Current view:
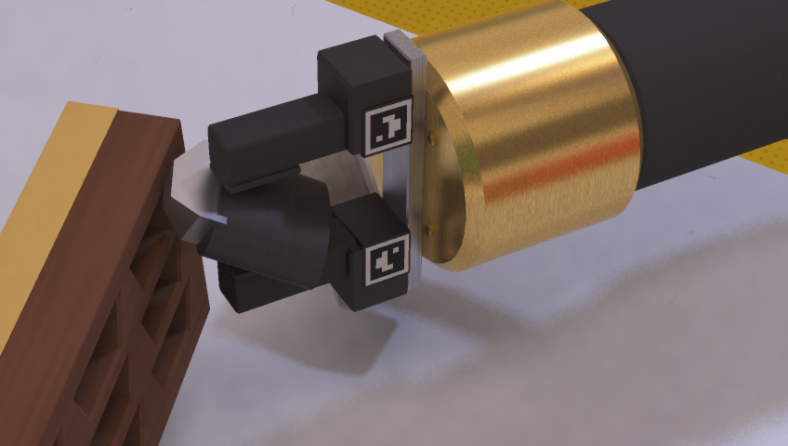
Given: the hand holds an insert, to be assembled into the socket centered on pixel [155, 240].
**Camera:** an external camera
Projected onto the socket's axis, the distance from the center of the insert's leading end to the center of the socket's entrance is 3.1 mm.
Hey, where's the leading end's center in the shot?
[167, 186]

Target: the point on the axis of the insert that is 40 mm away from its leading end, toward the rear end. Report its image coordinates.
[295, 227]

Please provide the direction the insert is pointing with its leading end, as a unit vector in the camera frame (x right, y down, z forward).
[-0.90, -0.30, -0.32]

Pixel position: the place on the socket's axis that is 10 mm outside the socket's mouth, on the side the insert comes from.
[187, 245]

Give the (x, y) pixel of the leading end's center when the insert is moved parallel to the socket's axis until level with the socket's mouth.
[157, 185]

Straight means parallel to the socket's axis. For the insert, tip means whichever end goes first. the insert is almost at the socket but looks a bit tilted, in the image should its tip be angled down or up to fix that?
its tip should be angled down.

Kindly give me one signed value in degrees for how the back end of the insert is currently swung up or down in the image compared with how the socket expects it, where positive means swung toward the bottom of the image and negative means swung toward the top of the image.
+9°

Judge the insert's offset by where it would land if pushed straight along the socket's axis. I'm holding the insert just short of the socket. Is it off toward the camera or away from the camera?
It's off toward the camera.

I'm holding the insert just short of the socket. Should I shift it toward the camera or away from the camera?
I should shift it away from the camera.

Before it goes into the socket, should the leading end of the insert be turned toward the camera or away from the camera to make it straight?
away

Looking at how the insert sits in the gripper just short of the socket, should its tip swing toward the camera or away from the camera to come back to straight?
Its tip should swing 28° away from the camera.

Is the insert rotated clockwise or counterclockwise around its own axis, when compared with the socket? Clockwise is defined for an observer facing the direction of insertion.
Clockwise
